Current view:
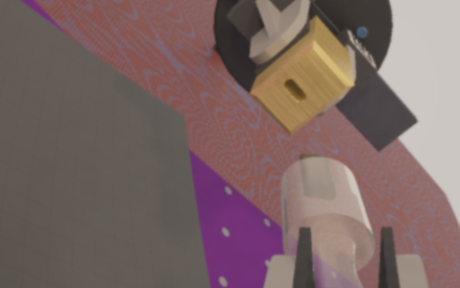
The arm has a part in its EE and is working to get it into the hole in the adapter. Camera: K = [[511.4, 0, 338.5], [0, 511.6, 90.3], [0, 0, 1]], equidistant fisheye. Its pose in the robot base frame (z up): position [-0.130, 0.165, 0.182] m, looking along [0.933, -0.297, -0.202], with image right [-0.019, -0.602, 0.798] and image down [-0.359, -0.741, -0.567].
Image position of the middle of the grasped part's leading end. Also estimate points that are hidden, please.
(313, 159)
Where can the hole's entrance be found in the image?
(294, 90)
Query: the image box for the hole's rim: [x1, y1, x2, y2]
[283, 79, 306, 101]
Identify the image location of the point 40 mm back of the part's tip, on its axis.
(332, 263)
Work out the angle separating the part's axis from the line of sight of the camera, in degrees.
25°
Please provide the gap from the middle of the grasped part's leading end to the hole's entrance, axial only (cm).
2.99 cm
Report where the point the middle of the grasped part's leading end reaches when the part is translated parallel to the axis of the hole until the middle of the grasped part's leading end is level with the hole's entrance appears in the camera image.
(316, 111)
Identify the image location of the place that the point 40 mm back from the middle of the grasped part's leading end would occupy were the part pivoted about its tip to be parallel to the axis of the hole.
(308, 270)
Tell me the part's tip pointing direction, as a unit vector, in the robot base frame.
[0.99, 0.01, -0.12]
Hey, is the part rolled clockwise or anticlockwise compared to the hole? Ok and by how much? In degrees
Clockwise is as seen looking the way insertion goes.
anticlockwise, 36°
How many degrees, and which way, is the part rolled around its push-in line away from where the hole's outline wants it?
36° counterclockwise.
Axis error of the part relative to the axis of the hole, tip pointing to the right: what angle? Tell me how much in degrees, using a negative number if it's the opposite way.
-5
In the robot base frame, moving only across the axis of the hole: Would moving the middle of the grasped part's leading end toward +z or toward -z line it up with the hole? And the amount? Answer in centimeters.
-z, 0.09 cm
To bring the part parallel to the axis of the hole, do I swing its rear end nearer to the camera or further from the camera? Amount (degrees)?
further, 3°
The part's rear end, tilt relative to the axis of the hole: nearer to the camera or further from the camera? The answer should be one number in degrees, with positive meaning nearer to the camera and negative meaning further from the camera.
3
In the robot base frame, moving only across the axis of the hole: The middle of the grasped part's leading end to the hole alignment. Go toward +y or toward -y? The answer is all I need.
+y
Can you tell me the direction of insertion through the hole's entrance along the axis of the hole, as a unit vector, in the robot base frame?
[1.00, -0.02, -0.02]
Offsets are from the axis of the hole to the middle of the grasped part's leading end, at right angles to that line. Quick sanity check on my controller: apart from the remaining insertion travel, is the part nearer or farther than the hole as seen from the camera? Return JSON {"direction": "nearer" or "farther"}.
{"direction": "farther"}
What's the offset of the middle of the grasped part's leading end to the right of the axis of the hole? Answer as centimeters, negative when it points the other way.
0.66
